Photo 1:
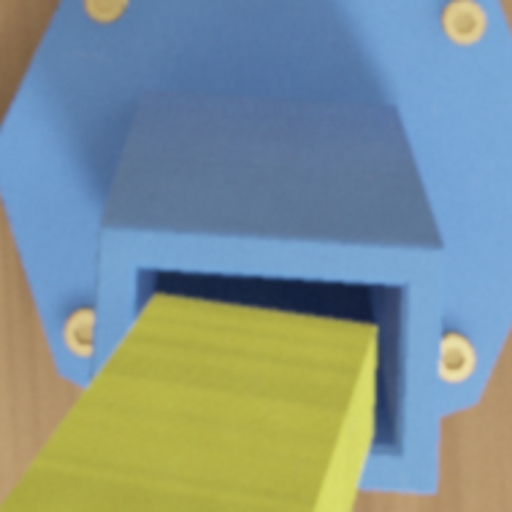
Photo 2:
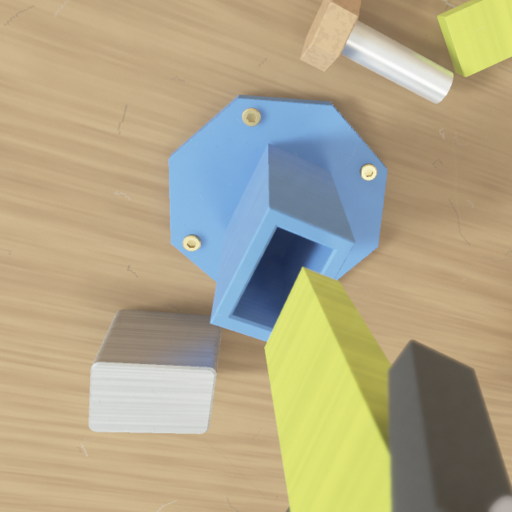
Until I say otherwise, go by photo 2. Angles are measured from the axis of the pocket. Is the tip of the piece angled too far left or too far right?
Too far left
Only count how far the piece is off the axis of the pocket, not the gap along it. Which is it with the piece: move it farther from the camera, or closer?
Move it closer to the camera, 1.9 mm.
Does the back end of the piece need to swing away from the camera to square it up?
Yes
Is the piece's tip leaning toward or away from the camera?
It's leaning away from the camera.
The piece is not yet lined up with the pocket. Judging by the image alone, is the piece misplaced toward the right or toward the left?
Toward the right
